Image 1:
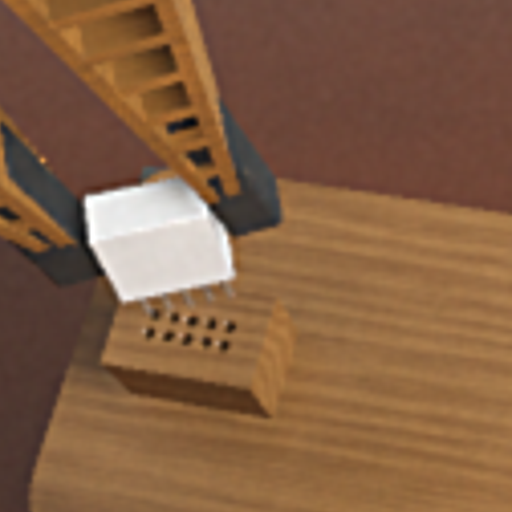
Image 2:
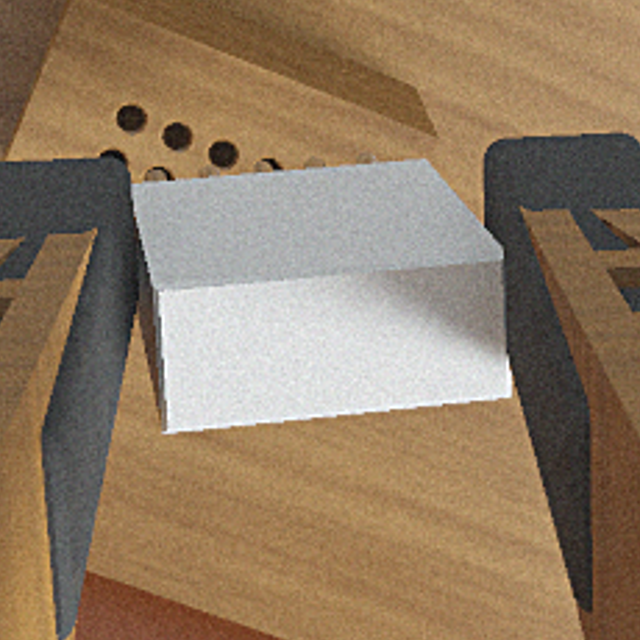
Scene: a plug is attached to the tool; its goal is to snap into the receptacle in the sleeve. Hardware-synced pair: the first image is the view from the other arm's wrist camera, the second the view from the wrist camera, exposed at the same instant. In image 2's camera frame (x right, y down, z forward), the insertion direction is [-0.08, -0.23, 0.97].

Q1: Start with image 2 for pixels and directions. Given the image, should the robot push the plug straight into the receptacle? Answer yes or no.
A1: No. Tilt the plug's rear end 5° left, pivoting on its leading end. Turn it 26° clockwise, as seen from its rear end. Shift the plug 3 mm left and 1 mm to the far side. Then slide it straight in.
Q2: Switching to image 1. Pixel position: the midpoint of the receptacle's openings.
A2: [188, 329]
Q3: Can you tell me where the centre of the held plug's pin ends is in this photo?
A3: [187, 294]
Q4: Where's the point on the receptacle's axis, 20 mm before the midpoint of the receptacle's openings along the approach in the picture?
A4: [152, 284]
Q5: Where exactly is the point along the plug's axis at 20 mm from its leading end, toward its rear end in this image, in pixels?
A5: [160, 239]
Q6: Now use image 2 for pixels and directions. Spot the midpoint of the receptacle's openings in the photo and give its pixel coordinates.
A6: [212, 176]
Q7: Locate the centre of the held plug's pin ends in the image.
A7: [262, 196]
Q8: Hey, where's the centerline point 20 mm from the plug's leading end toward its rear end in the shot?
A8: [306, 283]
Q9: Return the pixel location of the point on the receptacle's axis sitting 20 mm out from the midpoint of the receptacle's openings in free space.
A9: [216, 266]
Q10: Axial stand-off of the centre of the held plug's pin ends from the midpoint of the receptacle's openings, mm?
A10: 10 mm
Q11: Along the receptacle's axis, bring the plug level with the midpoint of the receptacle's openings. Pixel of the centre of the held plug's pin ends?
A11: [257, 154]
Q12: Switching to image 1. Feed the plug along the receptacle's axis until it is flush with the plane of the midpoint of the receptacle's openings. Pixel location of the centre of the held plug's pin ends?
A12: [205, 317]
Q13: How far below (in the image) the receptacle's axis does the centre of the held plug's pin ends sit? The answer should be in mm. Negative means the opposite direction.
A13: -2
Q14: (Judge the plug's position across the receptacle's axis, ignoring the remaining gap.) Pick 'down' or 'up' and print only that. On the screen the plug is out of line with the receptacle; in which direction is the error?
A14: up
